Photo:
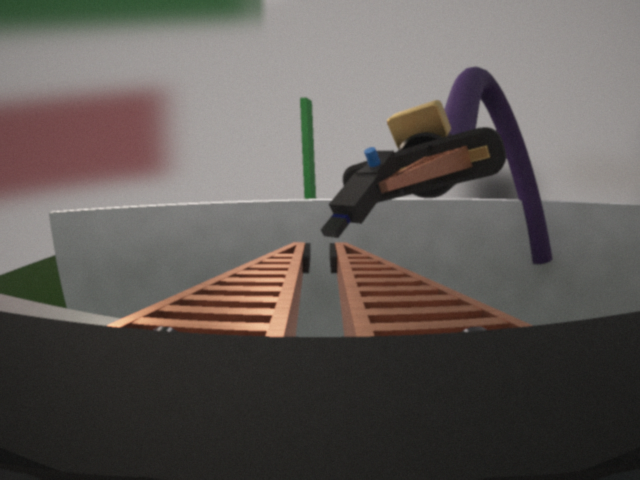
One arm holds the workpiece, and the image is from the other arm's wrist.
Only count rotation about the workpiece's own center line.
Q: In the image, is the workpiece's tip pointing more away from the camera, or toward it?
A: toward
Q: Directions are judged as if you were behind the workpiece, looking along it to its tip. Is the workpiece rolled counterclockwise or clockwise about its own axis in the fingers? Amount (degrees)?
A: counterclockwise, 9°
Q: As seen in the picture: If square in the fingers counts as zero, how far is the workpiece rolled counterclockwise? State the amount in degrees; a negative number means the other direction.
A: -9
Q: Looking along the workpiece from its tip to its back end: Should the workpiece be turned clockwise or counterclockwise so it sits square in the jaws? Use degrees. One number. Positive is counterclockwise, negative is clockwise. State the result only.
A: 9
